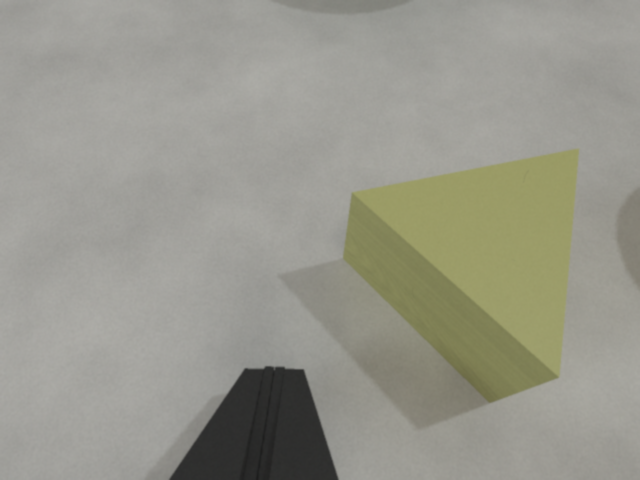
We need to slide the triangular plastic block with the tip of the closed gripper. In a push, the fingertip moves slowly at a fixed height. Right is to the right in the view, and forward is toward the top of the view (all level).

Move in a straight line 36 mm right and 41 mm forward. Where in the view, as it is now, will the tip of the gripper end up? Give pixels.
(401, 243)

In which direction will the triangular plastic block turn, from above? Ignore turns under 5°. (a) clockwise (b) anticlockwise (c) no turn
a

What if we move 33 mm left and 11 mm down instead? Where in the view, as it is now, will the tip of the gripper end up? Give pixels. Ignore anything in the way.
(156, 392)
